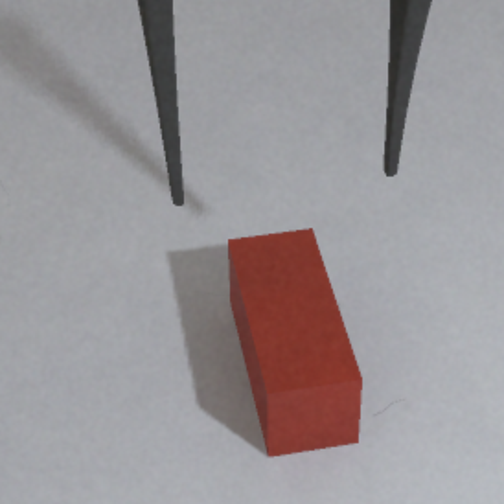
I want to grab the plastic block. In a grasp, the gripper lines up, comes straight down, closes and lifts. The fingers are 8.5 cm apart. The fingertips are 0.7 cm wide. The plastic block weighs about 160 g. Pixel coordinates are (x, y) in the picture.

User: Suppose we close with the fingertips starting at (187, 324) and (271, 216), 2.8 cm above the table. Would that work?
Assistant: No
